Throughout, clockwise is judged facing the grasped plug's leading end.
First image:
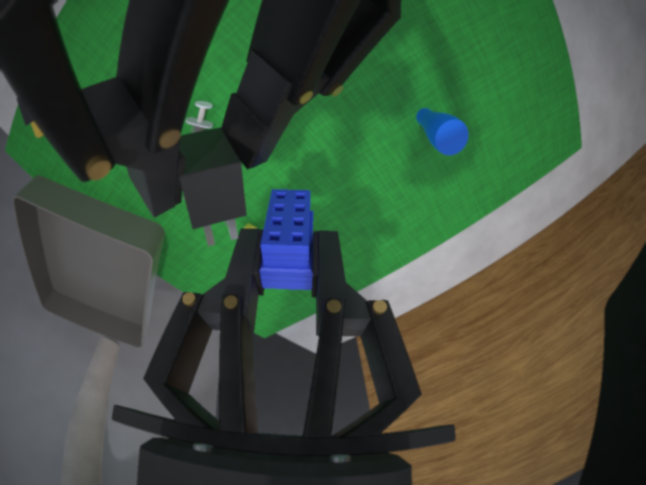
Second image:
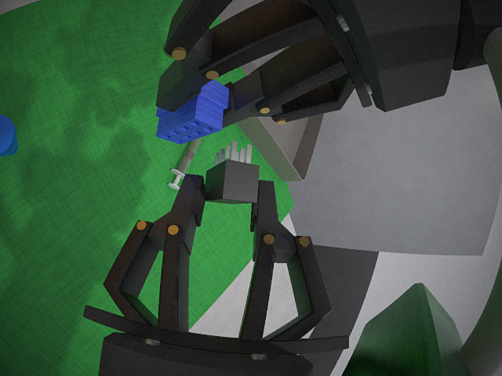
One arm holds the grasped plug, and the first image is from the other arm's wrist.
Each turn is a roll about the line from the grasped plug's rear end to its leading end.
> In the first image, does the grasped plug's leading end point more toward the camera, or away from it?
away

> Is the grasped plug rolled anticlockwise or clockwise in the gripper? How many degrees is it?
anticlockwise, 24.8 deg

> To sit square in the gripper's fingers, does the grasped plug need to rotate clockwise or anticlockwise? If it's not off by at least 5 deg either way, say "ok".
clockwise
